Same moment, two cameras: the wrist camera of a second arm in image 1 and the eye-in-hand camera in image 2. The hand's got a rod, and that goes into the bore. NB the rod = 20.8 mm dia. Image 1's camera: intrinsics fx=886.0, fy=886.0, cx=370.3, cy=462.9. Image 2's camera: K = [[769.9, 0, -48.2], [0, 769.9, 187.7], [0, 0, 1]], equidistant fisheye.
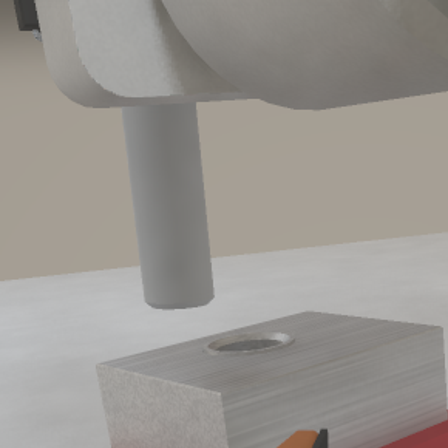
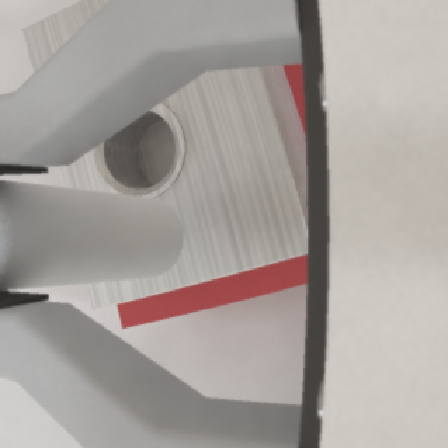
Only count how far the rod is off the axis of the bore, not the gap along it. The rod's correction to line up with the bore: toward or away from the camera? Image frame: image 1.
Away
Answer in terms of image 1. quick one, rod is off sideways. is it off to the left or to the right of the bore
to the left
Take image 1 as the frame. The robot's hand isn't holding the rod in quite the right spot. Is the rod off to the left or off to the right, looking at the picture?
It's off to the left.
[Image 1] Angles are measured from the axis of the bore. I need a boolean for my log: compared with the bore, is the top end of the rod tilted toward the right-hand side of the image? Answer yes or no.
yes
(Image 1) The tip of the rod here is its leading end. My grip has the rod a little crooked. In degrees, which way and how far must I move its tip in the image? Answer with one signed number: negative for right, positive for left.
-3°
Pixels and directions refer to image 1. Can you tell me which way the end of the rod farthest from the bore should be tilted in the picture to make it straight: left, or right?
Left
